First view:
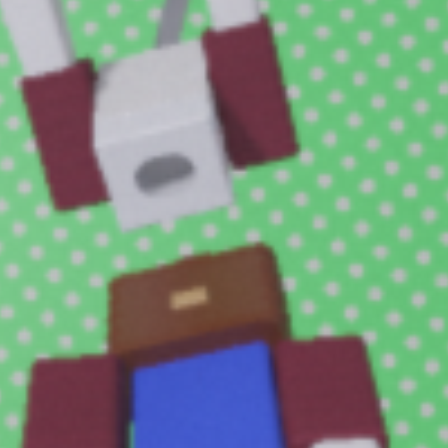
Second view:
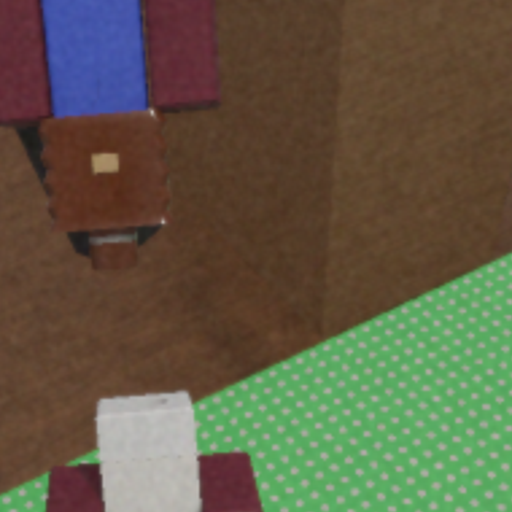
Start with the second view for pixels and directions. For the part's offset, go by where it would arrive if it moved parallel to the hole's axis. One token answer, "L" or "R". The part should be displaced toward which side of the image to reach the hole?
R
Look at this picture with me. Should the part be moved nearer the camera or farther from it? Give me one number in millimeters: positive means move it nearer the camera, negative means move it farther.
+3.0 mm
